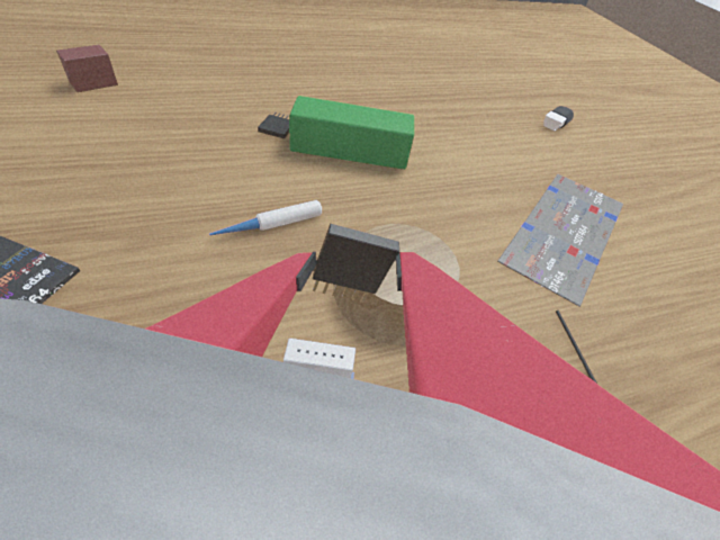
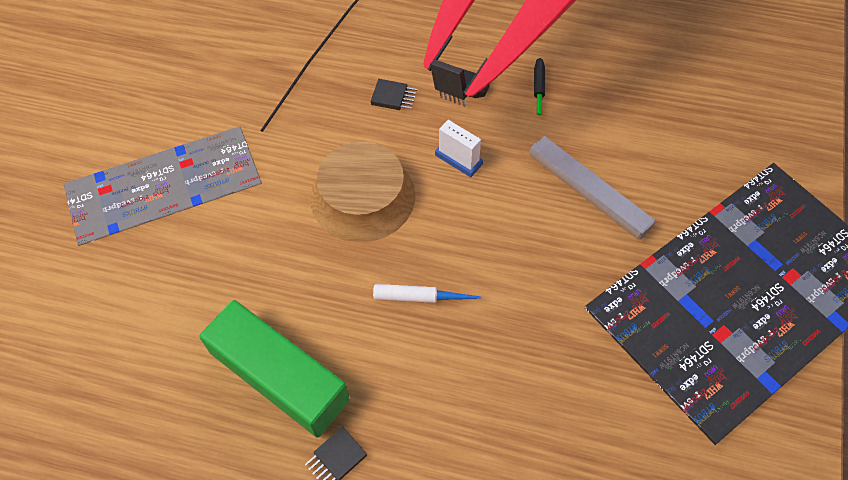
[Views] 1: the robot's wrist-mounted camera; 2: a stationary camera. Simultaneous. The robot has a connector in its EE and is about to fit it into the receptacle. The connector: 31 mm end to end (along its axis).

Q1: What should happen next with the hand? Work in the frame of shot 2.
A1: Swing the connector's top 9.0° to the right and 5.9° nearer to the camera, pivoting on its tip. Roll it 3.3° clockwise, as seen from its top. Shift the connector 6 mm to the right and 1 mm further from the camera. Then guide it straight in.
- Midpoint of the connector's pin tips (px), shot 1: (338, 295)
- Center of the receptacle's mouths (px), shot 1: (320, 353)
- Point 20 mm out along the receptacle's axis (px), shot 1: (322, 326)
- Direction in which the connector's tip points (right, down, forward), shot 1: [-0.31, 0.62, 0.72]
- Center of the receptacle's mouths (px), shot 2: (460, 133)
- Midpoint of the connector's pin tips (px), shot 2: (453, 101)
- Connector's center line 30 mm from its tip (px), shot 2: (446, 66)
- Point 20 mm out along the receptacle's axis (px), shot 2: (461, 115)
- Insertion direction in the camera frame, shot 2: [0.01, 0.48, 0.88]
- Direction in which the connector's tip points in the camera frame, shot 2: [0.16, 0.57, 0.81]
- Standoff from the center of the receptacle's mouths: 35 mm
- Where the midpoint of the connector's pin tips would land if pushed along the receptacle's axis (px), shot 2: (451, 134)
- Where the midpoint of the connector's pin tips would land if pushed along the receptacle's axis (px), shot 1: (331, 346)
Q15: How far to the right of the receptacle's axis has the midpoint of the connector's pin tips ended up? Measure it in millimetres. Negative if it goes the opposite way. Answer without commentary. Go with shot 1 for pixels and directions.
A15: 4
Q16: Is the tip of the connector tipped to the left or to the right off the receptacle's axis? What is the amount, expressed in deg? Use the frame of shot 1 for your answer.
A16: Left, 10.7°
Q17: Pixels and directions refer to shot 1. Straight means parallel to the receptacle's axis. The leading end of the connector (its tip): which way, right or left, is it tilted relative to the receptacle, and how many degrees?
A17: Left, 10.7°
